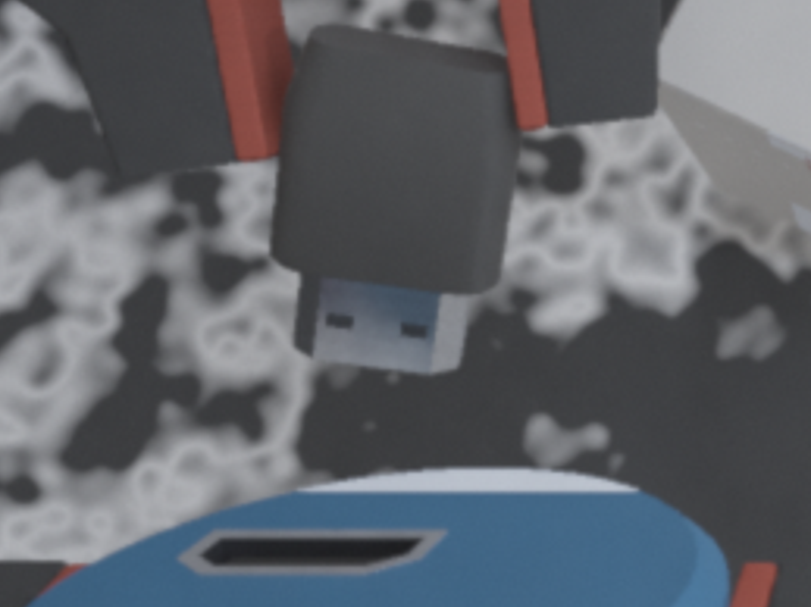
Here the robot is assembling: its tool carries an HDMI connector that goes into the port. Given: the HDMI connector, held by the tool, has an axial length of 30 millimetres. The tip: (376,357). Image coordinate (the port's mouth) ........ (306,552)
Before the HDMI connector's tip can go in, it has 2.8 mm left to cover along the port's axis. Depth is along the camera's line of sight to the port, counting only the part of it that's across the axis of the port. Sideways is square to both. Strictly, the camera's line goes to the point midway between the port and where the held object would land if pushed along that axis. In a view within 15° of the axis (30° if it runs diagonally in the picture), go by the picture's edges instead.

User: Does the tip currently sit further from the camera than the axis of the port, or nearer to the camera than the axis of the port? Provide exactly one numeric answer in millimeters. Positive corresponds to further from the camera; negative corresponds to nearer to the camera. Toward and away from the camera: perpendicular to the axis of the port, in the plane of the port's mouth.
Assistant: 37.4
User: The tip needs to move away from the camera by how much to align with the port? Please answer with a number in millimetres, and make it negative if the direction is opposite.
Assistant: -37.4
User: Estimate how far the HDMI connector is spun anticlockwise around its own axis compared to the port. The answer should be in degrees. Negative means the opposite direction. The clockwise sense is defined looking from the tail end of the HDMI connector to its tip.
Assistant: 14
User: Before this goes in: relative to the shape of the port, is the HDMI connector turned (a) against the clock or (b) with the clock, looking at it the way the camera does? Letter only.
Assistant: a
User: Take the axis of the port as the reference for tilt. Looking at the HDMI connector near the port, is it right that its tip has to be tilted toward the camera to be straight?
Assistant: Yes
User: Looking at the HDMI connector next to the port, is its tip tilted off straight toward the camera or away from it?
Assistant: Its tip is tilted off away from the camera.
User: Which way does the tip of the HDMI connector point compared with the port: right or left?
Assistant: Left
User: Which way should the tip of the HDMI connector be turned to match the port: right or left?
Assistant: Right
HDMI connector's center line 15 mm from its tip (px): (395,206)
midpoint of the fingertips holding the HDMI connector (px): (410,139)
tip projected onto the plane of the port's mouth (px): (379,387)
